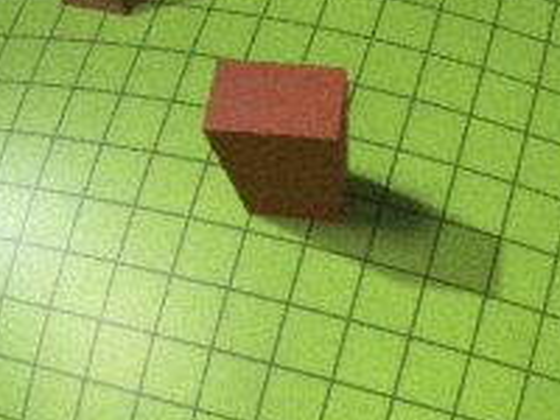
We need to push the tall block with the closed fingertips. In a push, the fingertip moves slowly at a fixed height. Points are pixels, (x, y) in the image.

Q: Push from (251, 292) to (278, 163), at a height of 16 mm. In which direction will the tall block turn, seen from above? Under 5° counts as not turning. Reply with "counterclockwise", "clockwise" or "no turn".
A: clockwise
